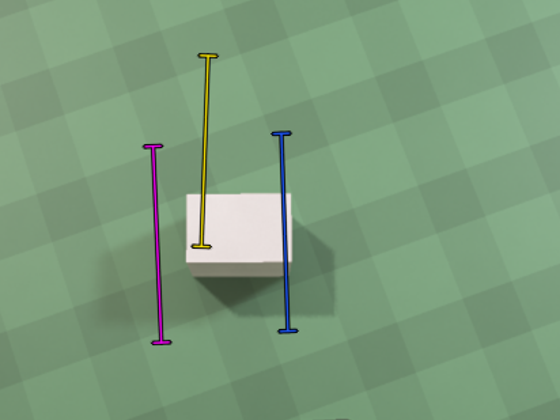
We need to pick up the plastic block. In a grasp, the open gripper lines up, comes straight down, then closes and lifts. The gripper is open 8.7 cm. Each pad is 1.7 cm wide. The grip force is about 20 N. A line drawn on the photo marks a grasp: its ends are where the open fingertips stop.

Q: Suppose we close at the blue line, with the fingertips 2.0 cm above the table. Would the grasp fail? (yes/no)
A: no
